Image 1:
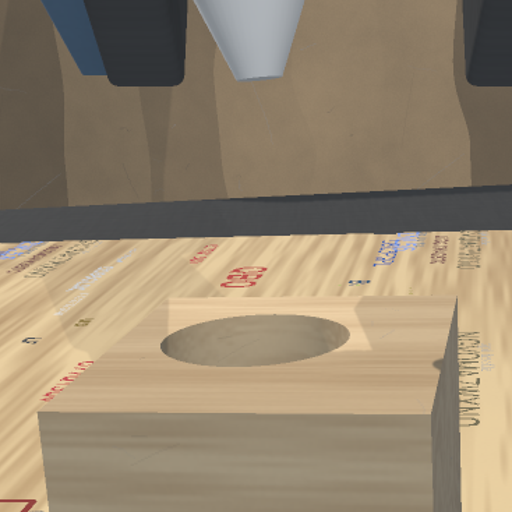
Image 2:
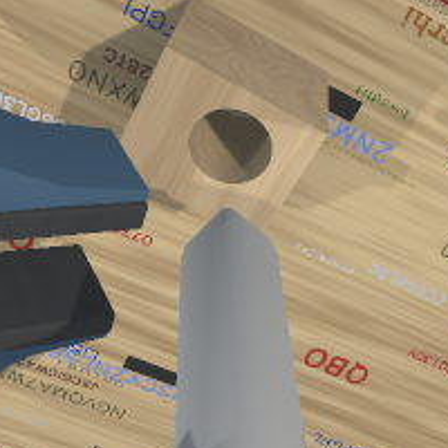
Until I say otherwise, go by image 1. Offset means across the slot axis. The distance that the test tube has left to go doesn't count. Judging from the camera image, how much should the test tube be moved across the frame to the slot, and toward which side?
3 mm toward the left

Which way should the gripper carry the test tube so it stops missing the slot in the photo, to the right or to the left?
It should carry it to the left.

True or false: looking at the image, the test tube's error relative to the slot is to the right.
True

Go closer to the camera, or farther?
Closer.

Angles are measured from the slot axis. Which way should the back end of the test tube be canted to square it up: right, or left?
It should be canted right.

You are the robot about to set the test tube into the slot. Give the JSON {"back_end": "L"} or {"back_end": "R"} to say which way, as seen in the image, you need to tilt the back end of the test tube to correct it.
{"back_end": "R"}

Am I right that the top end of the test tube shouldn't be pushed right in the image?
No

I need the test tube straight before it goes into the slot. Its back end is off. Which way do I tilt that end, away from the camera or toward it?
Toward the camera.

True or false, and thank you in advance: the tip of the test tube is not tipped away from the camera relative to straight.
True

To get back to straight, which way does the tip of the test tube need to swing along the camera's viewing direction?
Away from the camera
